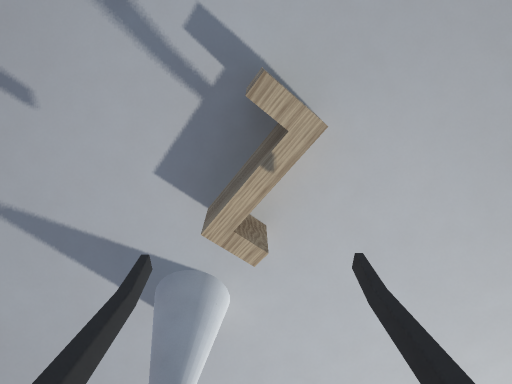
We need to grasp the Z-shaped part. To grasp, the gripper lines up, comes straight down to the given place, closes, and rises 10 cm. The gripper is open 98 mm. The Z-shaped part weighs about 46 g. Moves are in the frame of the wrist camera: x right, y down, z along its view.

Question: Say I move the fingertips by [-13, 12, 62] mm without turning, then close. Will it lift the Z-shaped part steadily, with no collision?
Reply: No

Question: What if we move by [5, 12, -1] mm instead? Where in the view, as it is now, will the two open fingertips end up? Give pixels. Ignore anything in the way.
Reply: [160, 288] and [362, 286]

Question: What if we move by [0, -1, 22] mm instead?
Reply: [165, 250] and [339, 249]

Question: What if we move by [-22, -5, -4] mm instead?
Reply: [101, 253] and [310, 251]

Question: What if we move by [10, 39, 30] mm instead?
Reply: [186, 315] and [352, 313]

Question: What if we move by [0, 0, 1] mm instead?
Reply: [151, 262] and [352, 260]

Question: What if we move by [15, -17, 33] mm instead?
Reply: [196, 220] and [358, 219]

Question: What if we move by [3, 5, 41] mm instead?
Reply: [180, 253] and [334, 252]

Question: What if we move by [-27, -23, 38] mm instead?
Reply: [130, 209] and [288, 208]
